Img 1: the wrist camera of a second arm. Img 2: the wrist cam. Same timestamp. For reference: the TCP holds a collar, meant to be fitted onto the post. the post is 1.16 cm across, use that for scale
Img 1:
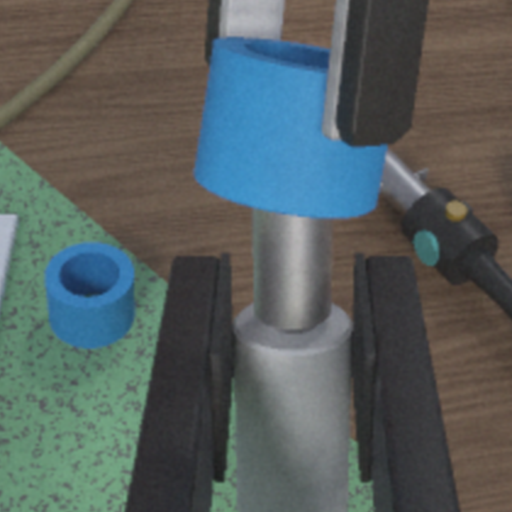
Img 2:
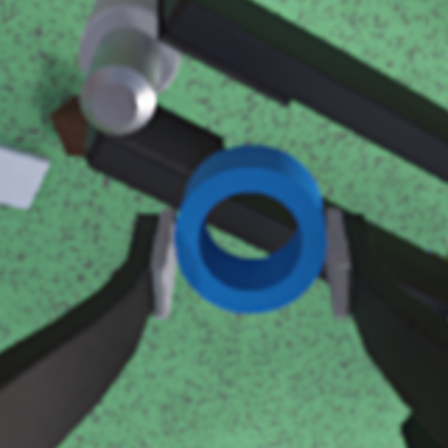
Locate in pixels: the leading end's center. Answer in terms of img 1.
(284, 189)
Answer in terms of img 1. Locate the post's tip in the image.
(292, 179)
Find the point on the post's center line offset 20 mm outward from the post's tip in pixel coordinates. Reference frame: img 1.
(292, 41)
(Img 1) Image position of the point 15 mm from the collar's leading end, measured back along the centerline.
(307, 63)
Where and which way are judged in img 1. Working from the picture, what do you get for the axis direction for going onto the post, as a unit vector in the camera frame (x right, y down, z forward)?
[0.00, 0.92, 0.38]
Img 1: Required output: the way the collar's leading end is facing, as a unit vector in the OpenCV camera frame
[-0.17, 0.95, 0.26]
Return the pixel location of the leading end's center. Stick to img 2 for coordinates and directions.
(252, 212)
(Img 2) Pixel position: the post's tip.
(115, 105)
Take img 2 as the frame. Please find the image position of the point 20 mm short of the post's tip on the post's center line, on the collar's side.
(100, 159)
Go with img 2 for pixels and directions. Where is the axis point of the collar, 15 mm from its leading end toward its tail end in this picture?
(250, 240)
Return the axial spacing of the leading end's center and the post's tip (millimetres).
9.0 mm
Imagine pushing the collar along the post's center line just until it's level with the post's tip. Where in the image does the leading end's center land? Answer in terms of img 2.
(252, 186)
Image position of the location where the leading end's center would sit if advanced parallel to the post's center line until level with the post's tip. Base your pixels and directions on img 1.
(285, 258)
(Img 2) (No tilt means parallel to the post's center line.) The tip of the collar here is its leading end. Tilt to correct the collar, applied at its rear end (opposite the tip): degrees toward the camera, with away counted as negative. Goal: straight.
-12°
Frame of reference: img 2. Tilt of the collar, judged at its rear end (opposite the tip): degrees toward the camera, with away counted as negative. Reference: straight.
12°
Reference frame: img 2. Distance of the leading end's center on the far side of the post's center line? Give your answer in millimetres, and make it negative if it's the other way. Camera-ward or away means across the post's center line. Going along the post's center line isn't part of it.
11.1
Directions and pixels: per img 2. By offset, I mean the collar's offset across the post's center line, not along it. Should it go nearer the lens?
Yes
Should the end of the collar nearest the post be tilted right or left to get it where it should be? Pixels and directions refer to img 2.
left
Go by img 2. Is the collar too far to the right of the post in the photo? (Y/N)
Y
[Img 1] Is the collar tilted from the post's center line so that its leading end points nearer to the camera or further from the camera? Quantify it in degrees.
Nearer, 7 deg
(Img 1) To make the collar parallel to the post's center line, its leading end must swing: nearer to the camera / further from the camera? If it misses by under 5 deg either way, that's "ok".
Further
